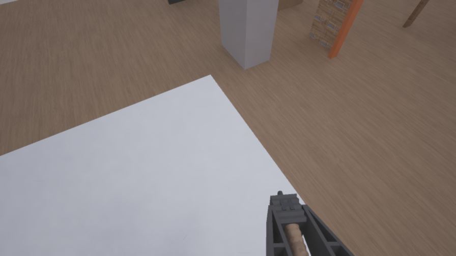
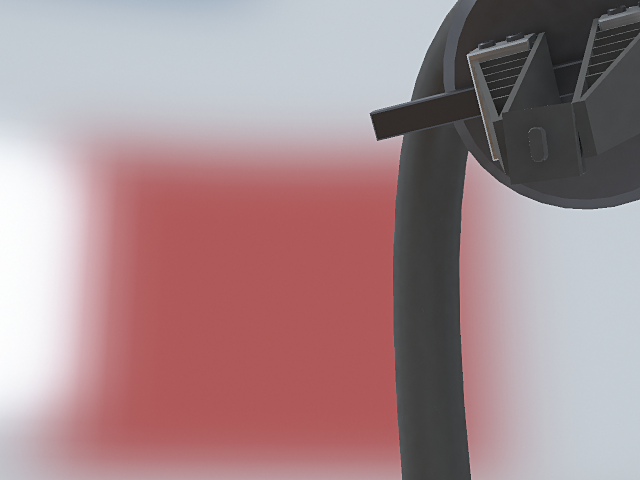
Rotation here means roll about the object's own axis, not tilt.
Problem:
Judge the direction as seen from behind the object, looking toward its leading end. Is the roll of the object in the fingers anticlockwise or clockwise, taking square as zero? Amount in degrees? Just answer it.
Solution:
Anticlockwise, 5°
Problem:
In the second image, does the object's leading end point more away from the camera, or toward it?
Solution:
Toward
